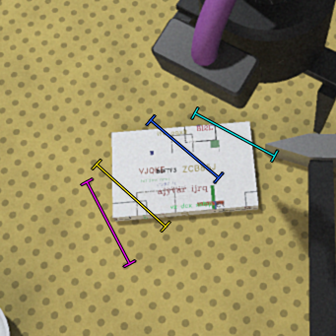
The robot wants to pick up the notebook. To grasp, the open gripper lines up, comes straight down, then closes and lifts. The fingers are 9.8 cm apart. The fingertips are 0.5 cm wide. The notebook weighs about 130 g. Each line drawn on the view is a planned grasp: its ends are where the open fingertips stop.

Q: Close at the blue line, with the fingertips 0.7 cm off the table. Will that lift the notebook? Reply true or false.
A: false
